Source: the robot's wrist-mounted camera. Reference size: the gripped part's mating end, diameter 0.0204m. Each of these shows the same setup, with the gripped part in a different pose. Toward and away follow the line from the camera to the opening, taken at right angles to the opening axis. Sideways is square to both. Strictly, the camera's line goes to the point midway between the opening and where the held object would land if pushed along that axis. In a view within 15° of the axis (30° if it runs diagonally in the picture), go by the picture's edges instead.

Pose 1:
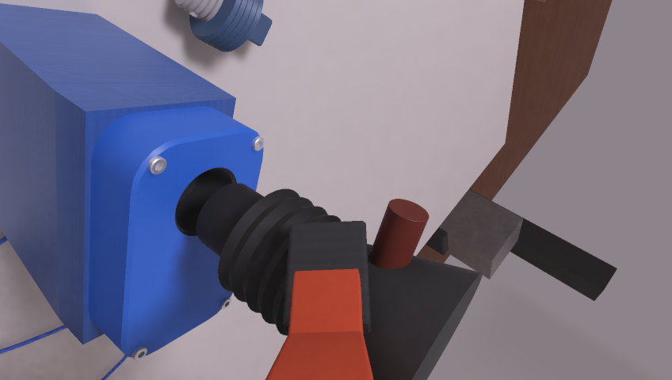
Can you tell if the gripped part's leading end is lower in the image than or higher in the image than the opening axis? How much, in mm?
0.0 mm
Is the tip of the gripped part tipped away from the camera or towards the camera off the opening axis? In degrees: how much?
0 deg
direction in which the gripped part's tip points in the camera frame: [-0.79, -0.45, 0.42]

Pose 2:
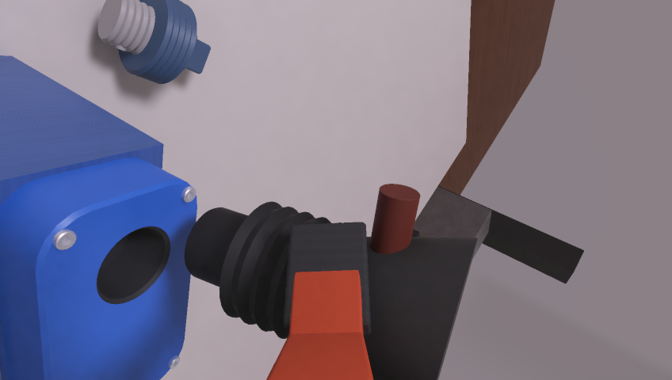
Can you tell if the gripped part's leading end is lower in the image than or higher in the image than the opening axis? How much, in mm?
higher, 15.0 mm
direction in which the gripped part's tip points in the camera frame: [-0.91, -0.26, 0.33]

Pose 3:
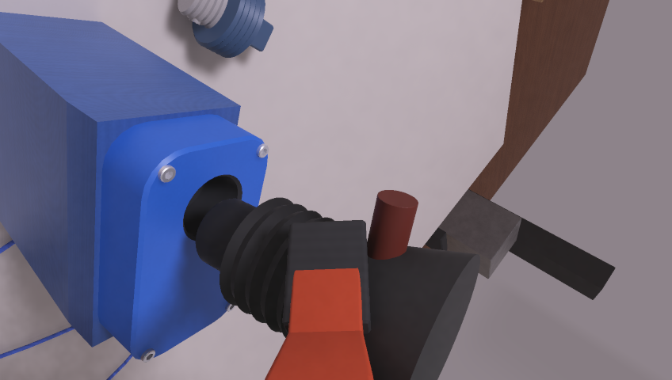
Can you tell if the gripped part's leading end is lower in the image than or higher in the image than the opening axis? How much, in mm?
lower, 3.9 mm
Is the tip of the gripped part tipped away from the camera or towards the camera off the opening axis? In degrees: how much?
away, 4 deg
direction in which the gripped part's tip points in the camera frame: [-0.83, -0.33, 0.45]

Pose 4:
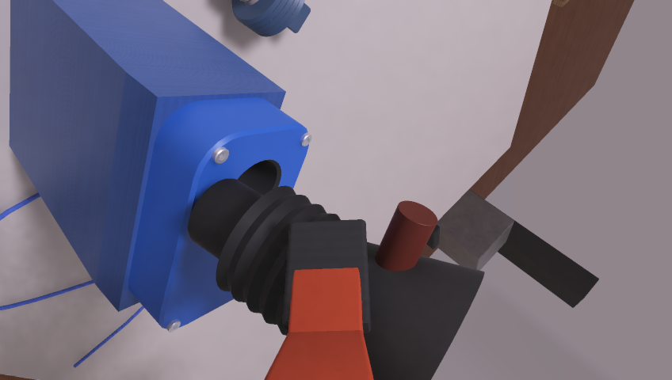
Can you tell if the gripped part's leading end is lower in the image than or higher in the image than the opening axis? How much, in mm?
lower, 11.4 mm
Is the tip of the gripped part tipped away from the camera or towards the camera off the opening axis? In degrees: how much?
towards, 3 deg
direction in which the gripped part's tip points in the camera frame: [-0.83, -0.47, 0.31]

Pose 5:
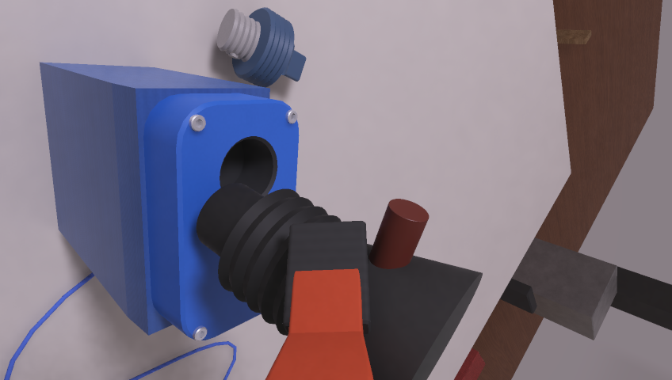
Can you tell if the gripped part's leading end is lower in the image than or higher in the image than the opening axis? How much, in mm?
lower, 14.2 mm
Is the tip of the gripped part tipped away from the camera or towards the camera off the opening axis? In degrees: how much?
towards, 13 deg
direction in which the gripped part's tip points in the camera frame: [-0.79, -0.45, 0.42]

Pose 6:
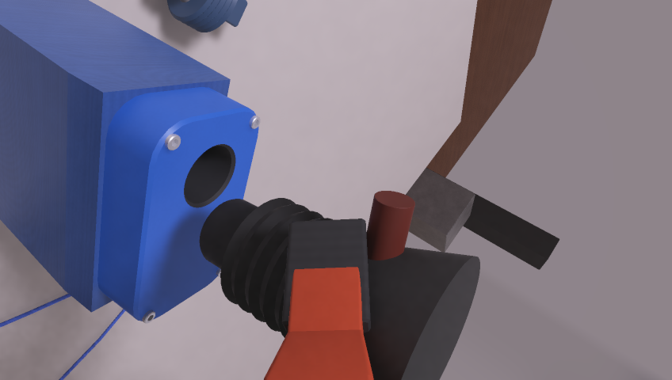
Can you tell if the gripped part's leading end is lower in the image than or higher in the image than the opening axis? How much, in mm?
lower, 11.4 mm
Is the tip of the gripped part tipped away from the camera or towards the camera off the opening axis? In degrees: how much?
away, 12 deg
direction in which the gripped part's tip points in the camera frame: [-0.80, -0.34, 0.49]

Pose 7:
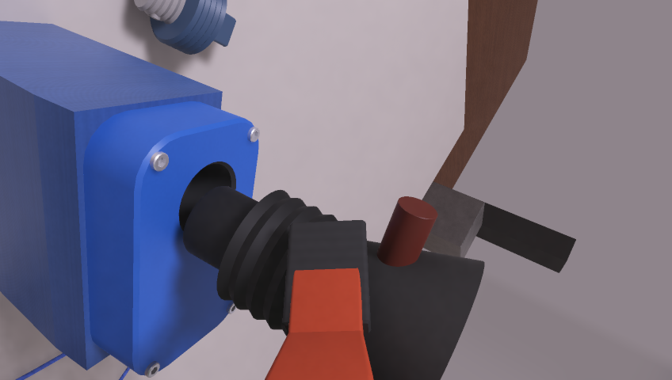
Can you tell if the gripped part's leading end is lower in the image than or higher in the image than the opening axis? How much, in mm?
lower, 4.8 mm
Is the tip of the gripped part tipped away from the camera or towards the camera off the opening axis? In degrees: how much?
towards, 6 deg
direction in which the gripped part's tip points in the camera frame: [-0.87, -0.42, 0.26]

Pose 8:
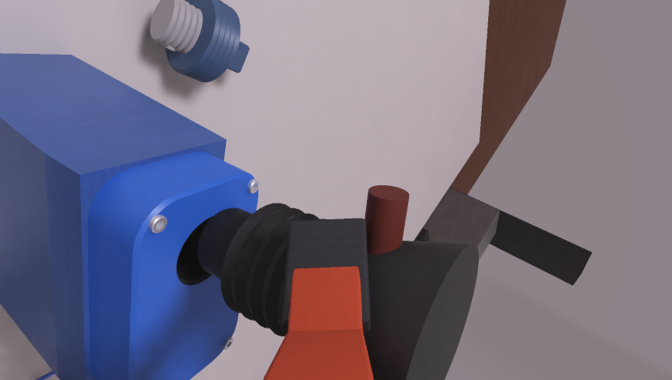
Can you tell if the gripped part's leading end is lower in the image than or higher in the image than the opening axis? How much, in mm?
higher, 4.8 mm
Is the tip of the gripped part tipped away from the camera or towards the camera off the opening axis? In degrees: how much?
away, 9 deg
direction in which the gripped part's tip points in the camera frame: [-0.83, -0.26, 0.49]
